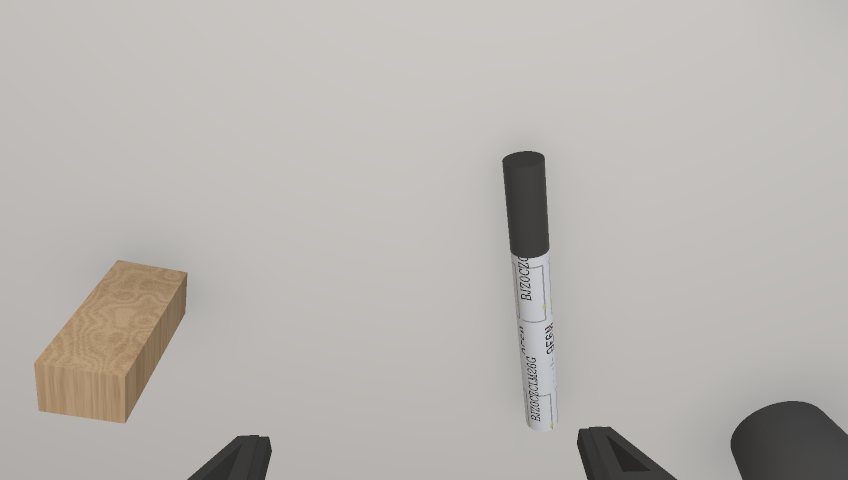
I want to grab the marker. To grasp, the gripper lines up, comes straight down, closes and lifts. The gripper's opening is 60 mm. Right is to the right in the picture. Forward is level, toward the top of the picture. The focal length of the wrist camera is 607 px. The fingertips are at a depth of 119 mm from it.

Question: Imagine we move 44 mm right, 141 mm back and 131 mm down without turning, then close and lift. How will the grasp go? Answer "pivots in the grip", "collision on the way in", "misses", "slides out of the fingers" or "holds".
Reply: misses

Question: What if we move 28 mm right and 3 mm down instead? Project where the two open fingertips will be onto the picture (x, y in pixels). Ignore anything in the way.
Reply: (414, 429) and (712, 422)
